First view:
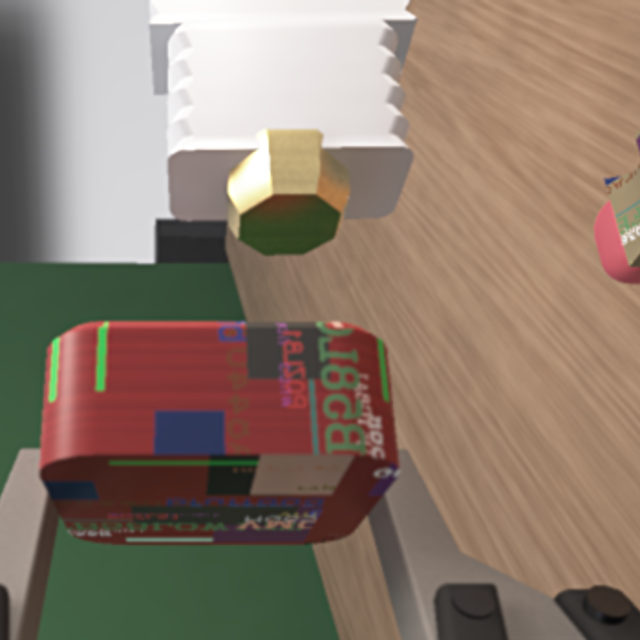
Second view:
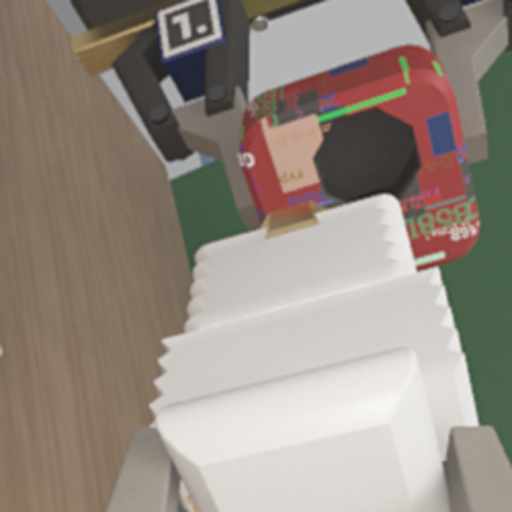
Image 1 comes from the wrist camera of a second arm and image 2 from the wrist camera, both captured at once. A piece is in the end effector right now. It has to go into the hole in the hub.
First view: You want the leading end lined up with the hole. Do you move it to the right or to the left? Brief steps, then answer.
Leading end at (288, 226), hole at (194, 367)
Gap along the axis ≈ 25.1 mm
Pushed straight in, it lands at (297, 370)
Its miss has a component of 102.0 px to the right
Scale that way ≈ 6.97 px/mm
Offset = 102.0 / 6.97 = 14.6 mm
=> Left

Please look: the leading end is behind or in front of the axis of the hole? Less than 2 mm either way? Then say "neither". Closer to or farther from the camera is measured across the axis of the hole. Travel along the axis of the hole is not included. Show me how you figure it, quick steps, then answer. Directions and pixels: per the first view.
The first view: leading end at (288, 226), hole at (194, 367)
The second view: leading end at (303, 243), hole at (367, 162)
Let g be the gap along the axis, d the offset away from the first view's camera, and s the offset to the right in the first view
s ≈ 14.6 mm
In the first view it looks 21.8 mm out along the axis: 0.89 g - 0.45 d + 0.03 s = 21.8
In the second view it looks 11.4 mm out along the axis: 0.38 g + 0.92 d - 0.04 s = 11.4
Solving: g = 25.3 mm, d = 2.6 mm
=> Behind
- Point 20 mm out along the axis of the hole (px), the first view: (194, 249)
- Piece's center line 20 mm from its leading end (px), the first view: (282, 126)
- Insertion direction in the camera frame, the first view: [0.00, 0.93, -0.37]
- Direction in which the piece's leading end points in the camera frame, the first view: [0.00, 0.93, -0.37]
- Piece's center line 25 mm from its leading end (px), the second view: (306, 312)
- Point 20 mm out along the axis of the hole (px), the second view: (375, 203)
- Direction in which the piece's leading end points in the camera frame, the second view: [0.03, -0.63, 0.78]
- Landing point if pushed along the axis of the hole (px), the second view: (300, 188)
